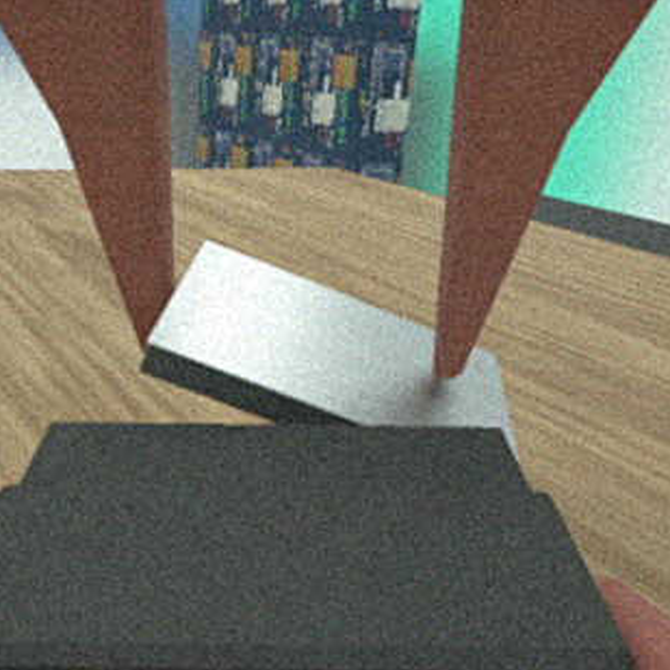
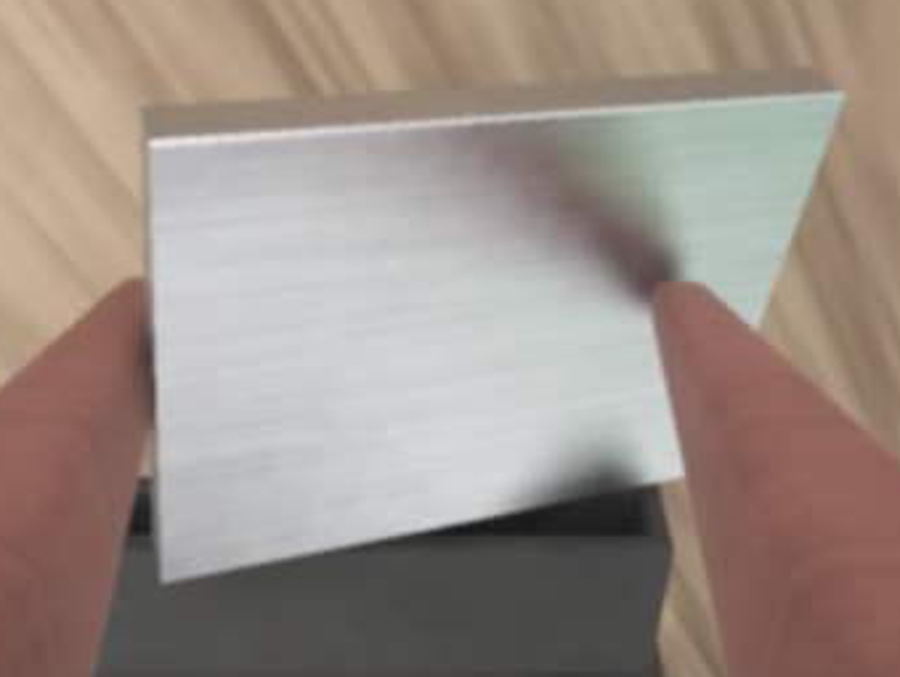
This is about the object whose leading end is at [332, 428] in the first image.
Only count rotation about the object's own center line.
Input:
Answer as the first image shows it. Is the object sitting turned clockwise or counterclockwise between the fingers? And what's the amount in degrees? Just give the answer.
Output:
19 degrees clockwise
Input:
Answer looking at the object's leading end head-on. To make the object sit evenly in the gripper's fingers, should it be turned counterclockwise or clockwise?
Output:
Counterclockwise
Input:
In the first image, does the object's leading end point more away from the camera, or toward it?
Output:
Toward
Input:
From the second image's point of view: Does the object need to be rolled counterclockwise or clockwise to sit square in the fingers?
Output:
Clockwise
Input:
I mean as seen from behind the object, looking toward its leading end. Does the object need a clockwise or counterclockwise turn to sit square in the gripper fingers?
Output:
Clockwise
